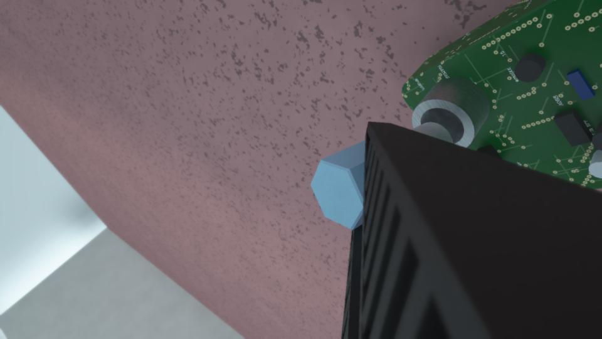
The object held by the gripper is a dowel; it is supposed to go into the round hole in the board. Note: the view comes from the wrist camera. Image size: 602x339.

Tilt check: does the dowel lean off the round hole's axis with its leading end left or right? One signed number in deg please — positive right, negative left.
+15
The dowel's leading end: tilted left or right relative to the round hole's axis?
Right
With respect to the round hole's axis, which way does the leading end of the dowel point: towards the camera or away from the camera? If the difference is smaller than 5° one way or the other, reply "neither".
Away
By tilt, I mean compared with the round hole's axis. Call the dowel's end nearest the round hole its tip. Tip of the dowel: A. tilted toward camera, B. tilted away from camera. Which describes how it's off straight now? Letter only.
B
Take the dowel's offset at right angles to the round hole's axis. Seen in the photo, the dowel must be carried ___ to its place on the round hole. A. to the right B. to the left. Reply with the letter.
B
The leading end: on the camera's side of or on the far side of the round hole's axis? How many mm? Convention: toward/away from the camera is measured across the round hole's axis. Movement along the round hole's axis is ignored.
Camera's side, 0.6 mm
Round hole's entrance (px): [441, 126]
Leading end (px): [432, 143]
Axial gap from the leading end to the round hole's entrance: 8.8 mm
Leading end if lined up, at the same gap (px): [429, 143]
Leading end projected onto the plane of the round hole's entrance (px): [444, 126]
